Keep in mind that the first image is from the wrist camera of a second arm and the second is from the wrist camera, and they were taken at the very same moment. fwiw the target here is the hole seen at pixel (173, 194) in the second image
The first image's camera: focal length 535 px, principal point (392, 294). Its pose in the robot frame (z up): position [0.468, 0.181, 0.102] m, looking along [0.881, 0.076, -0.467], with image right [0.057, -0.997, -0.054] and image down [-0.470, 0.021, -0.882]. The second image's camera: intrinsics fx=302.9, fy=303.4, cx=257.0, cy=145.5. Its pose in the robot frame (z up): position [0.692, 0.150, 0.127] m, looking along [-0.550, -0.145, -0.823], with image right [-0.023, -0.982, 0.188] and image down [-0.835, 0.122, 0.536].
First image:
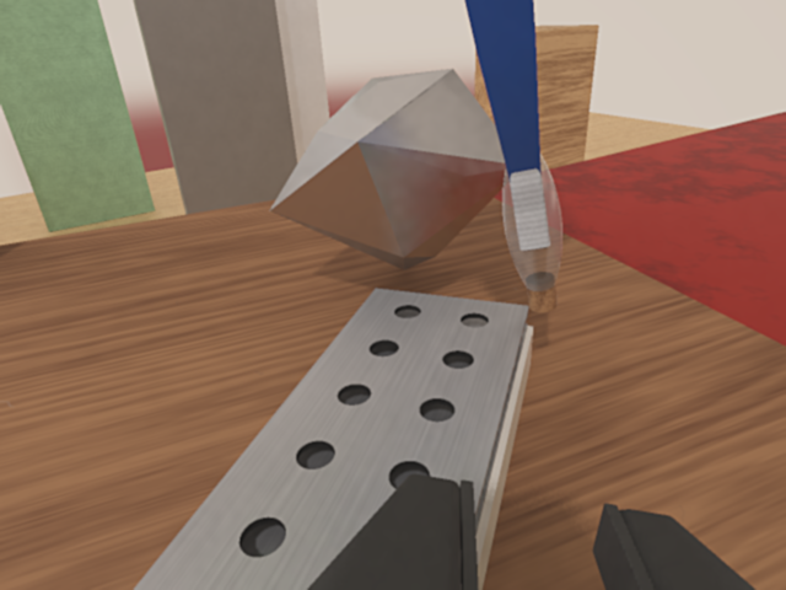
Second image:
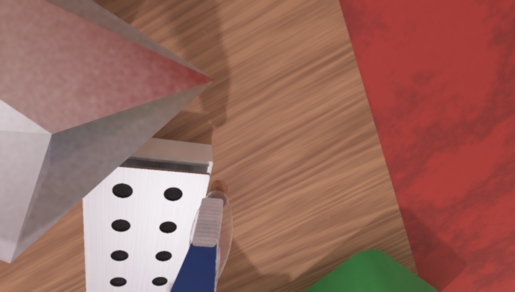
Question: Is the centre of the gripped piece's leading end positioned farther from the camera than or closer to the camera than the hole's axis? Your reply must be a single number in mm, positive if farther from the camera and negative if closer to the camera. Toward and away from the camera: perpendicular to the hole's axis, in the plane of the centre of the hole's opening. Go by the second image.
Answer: -4.9

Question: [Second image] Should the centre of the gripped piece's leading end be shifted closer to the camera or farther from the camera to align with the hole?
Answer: Farther

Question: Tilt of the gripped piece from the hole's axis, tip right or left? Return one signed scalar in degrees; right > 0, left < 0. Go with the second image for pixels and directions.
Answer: 10.5

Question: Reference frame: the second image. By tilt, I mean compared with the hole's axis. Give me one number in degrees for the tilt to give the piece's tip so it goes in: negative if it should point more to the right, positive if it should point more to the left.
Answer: +10.5°
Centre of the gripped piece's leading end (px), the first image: (543, 306)
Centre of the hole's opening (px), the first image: (474, 320)
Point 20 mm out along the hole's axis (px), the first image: (475, 256)
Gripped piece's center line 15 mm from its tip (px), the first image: (537, 259)
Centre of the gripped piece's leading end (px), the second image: (218, 186)
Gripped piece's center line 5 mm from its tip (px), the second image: (217, 194)
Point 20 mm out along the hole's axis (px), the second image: (171, 229)
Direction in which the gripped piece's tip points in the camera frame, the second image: [-0.01, -0.53, 0.85]
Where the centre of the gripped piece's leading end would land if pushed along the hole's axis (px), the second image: (218, 182)
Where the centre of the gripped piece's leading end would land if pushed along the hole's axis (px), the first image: (542, 313)

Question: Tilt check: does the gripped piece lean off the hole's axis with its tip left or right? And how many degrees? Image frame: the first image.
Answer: Right, 10.5°

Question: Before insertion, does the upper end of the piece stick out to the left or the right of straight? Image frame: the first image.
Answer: left

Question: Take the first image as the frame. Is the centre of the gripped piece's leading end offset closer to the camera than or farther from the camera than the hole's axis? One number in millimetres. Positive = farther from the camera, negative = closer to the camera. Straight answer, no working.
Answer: 5.9

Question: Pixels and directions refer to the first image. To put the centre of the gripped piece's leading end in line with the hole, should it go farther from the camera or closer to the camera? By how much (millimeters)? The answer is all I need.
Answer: Closer, 5.9 mm
